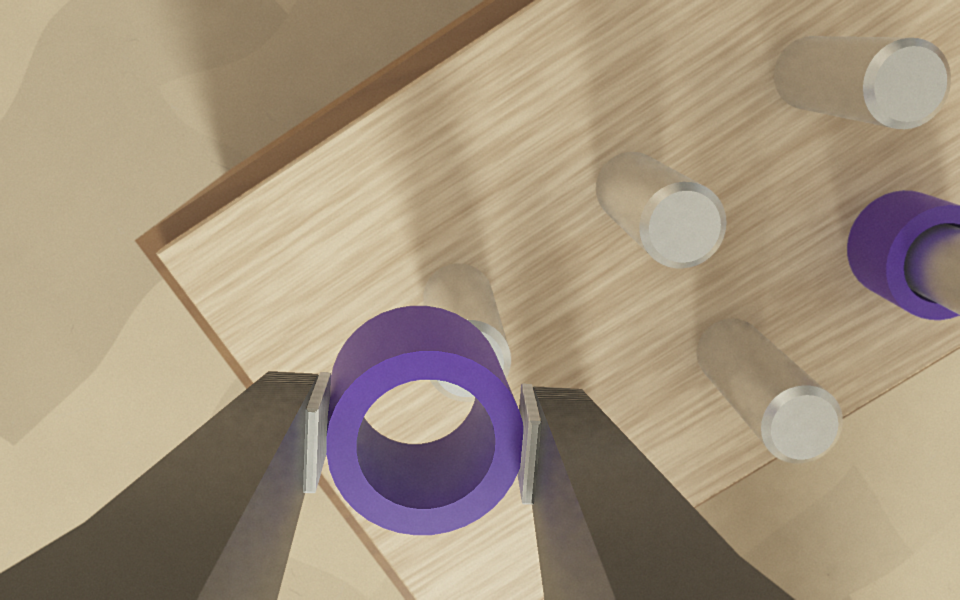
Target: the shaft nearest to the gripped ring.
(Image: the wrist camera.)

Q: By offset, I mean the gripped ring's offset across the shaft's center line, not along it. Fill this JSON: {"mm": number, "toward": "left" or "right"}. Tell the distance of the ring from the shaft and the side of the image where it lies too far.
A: {"mm": 8.5, "toward": "left"}
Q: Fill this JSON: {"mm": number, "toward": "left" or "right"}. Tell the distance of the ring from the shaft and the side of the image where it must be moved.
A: {"mm": 8.5, "toward": "right"}
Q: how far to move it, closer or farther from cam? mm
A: farther, 9.0 mm
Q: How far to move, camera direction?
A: 9.0 mm away from the camera.
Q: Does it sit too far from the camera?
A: No.
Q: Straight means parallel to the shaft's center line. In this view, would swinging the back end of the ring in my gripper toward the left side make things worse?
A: No
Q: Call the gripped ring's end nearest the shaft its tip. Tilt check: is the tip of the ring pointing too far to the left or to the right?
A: left
